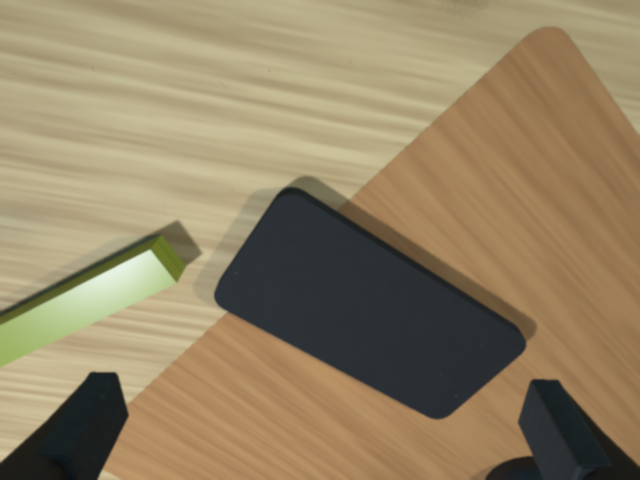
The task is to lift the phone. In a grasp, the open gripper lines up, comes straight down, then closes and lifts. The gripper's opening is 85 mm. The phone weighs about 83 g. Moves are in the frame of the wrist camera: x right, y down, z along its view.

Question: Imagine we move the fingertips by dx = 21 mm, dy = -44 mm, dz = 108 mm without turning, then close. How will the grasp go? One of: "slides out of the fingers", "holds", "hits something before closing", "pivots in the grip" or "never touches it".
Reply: hits something before closing

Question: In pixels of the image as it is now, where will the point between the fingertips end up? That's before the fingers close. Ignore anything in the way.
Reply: [367, 218]

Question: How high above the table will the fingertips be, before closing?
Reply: 7 mm

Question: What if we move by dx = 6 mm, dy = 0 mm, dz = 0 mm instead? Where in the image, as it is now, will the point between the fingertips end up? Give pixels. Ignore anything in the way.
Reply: [350, 397]
